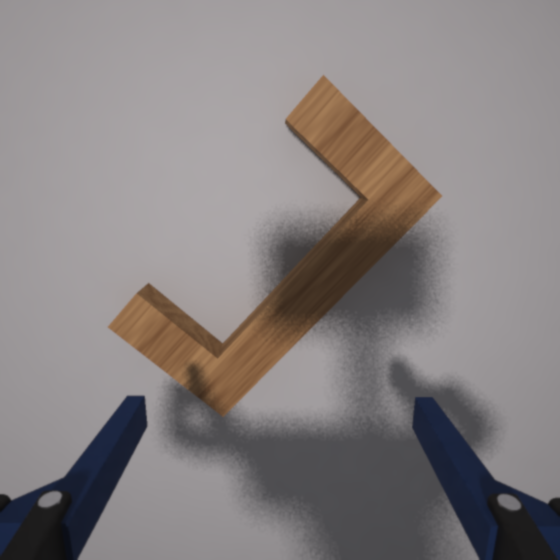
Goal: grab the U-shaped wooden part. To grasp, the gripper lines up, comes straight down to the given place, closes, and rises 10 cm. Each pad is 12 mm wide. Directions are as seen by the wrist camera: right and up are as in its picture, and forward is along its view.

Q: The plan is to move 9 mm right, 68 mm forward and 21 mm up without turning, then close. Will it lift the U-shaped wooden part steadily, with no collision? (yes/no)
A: no

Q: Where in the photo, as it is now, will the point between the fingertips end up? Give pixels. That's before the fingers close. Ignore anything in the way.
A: [298, 328]

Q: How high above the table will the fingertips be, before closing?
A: 10 mm
